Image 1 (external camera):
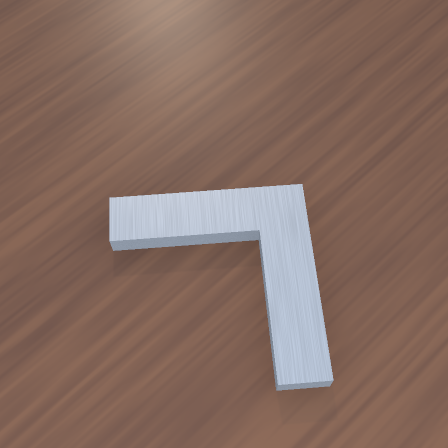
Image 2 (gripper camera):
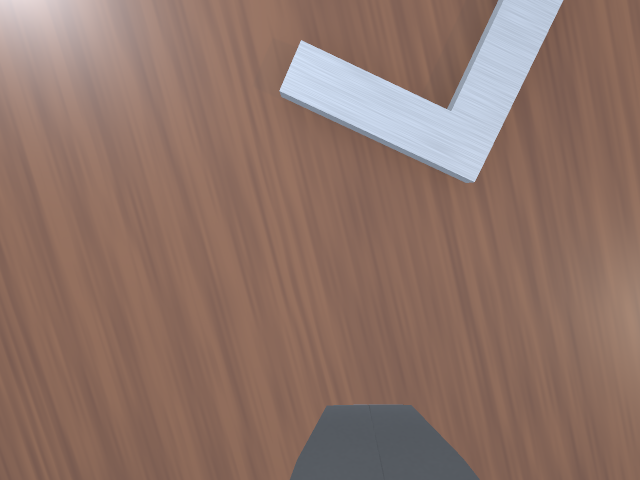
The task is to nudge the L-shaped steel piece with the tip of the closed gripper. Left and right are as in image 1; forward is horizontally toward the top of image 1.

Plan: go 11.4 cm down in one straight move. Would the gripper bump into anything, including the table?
No
